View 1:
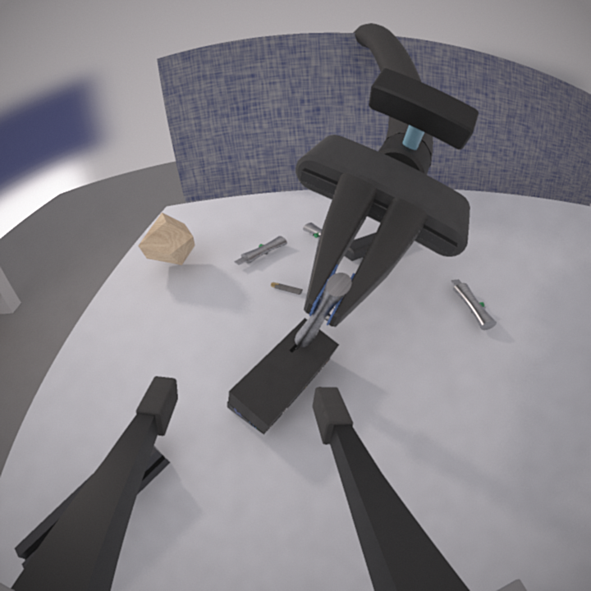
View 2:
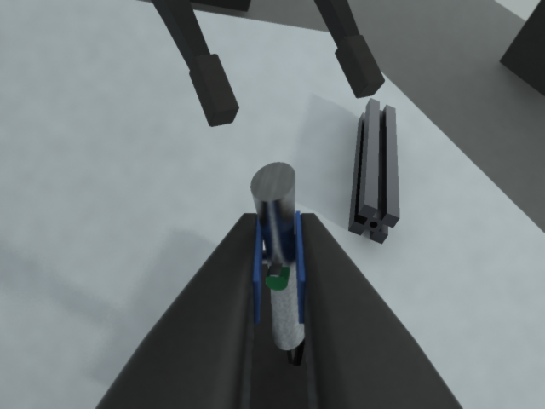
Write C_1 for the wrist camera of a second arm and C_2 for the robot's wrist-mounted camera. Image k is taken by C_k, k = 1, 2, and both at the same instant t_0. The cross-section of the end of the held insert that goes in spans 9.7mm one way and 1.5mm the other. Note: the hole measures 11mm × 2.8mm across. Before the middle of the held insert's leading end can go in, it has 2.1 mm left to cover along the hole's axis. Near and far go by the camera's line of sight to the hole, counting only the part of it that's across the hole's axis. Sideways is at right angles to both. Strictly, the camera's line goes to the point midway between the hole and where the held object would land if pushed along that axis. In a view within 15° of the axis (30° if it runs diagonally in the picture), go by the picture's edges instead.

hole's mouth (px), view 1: (295, 346)
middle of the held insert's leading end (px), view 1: (300, 344)
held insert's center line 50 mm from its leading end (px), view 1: (327, 301)
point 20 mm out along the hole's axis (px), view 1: (303, 330)
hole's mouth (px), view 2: (299, 351)
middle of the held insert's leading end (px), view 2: (292, 351)
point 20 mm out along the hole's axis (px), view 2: (299, 310)
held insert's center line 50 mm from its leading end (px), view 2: (278, 229)
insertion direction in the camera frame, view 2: [0.02, 0.80, 0.59]
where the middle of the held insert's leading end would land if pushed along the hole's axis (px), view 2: (292, 355)
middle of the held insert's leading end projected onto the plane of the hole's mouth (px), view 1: (299, 346)
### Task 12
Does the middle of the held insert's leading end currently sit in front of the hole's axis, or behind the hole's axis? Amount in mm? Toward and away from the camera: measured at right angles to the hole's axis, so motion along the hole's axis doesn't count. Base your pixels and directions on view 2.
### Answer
in front, 1.6 mm
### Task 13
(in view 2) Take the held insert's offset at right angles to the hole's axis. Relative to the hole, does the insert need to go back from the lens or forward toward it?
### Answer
Back from the lens, 1.6 mm.
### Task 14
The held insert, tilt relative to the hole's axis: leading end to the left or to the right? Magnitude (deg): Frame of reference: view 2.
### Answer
right, 3.8°
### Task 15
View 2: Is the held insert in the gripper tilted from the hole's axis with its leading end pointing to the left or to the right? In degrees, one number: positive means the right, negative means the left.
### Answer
3.8
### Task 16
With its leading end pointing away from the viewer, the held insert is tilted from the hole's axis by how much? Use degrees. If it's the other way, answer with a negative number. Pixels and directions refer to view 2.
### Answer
-0.6
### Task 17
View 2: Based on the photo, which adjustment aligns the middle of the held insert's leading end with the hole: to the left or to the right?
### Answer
right
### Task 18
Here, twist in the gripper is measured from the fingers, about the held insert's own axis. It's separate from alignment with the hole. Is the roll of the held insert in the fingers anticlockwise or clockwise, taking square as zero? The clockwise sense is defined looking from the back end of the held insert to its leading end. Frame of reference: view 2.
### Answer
clockwise
